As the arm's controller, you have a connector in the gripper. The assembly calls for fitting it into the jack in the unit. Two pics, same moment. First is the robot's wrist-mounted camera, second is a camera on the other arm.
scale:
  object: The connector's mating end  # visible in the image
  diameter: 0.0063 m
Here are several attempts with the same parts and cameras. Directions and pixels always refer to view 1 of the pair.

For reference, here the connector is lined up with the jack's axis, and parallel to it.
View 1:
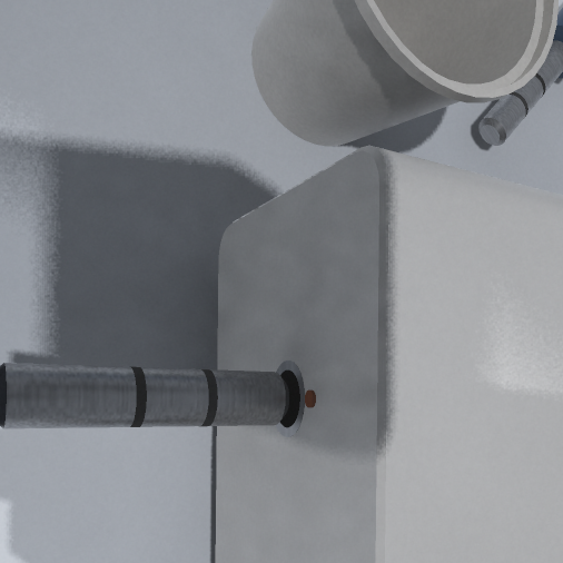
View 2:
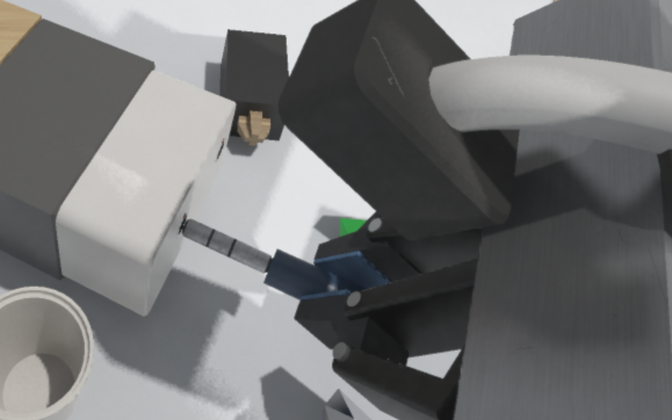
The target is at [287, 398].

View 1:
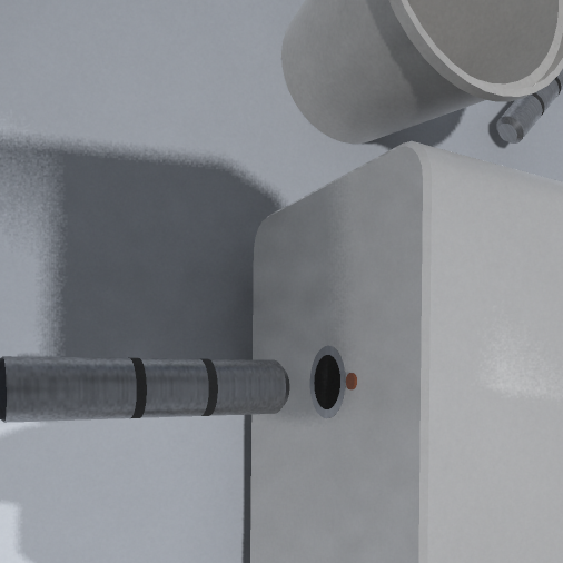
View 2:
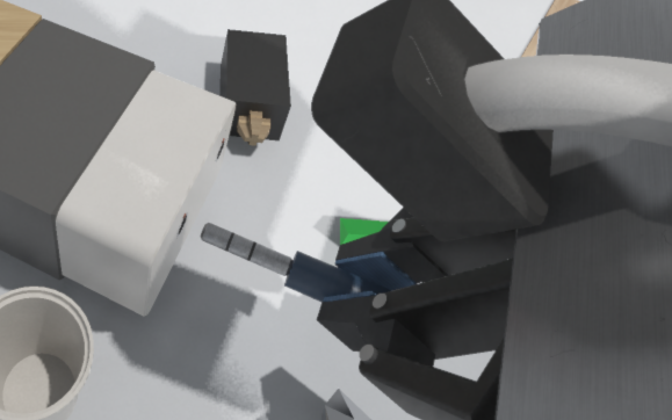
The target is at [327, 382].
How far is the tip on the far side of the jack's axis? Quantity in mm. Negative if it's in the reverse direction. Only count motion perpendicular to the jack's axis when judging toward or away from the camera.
-1
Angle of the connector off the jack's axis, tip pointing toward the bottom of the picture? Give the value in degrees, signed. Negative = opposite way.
-2
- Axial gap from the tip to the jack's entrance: 7 mm

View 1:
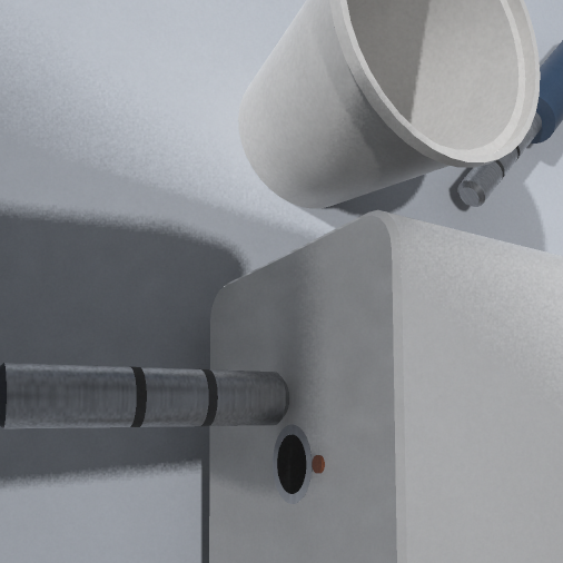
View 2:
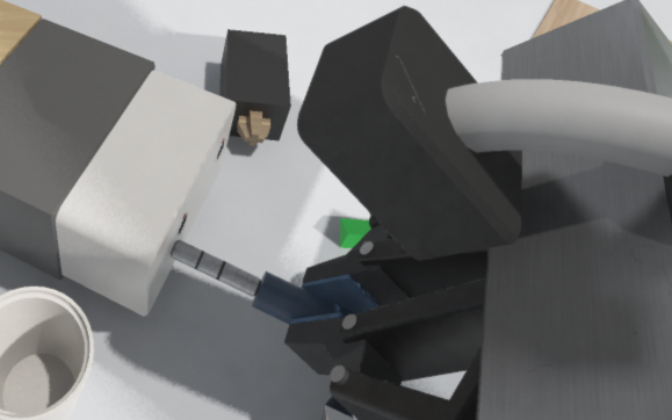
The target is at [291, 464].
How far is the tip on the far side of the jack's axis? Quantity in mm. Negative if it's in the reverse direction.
+2
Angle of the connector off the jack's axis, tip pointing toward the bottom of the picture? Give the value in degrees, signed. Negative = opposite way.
-1
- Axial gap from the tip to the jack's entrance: 0 mm

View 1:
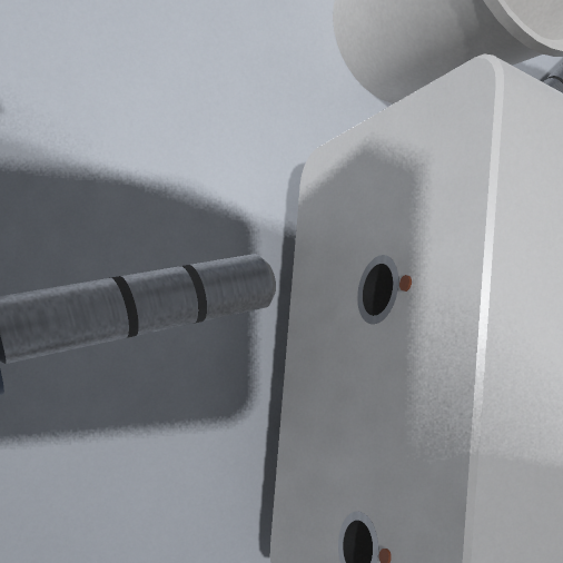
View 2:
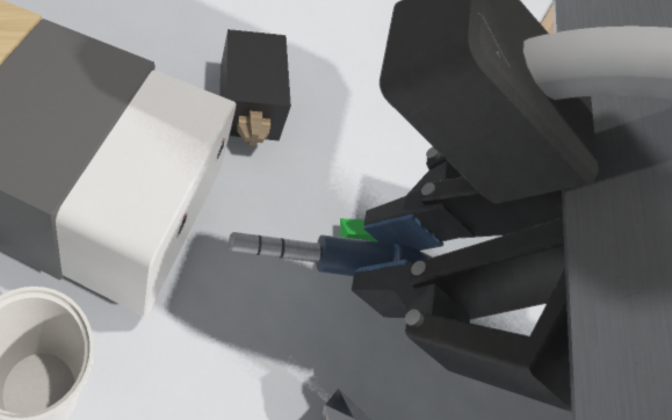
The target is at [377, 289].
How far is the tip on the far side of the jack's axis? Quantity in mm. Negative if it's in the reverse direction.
-1
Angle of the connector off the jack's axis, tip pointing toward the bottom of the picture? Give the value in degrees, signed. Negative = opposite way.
-20
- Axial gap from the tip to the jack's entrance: 16 mm

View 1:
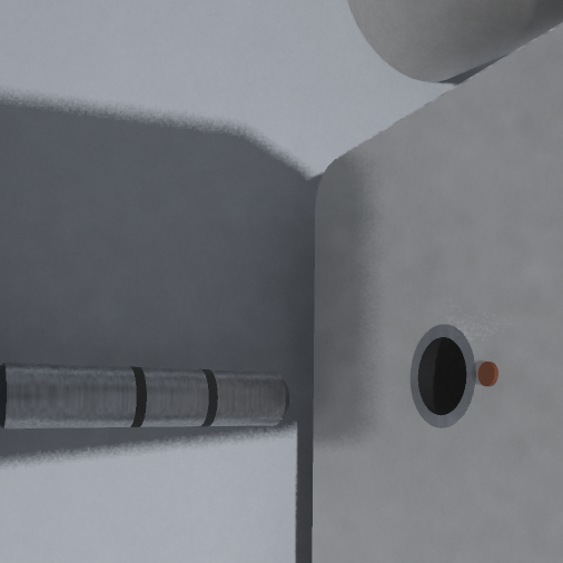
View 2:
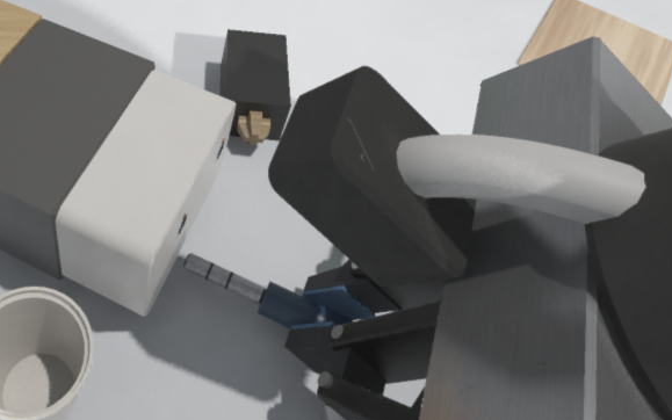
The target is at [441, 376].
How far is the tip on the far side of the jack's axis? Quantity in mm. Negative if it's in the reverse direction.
+27
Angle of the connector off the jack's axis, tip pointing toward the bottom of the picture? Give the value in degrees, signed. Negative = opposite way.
0
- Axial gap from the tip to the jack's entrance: 3 mm

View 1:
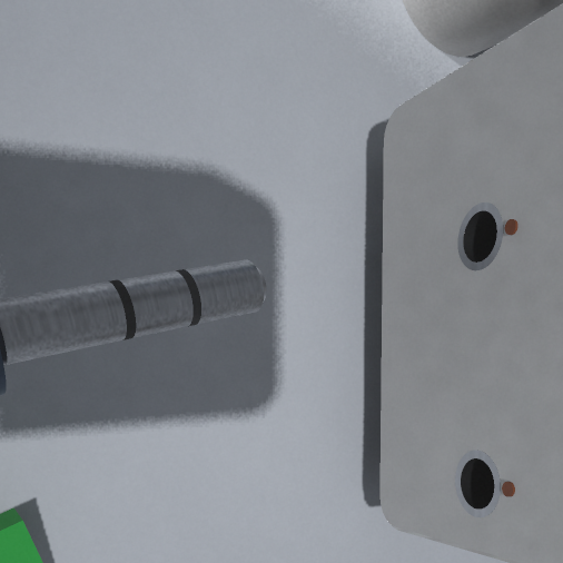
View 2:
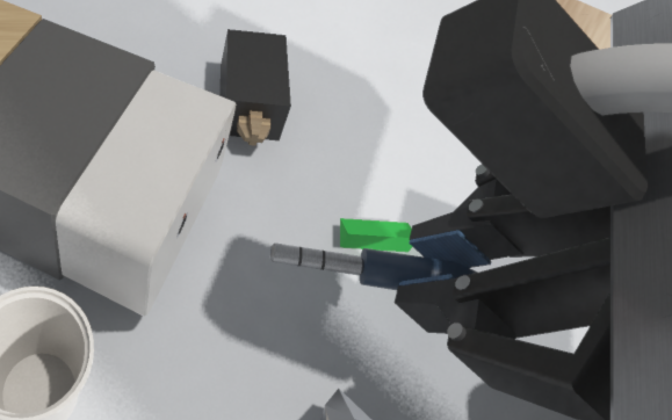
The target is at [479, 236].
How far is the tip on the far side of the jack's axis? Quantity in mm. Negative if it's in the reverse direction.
+5
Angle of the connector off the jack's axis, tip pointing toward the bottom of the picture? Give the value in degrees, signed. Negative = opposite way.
-14
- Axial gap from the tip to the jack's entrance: 30 mm
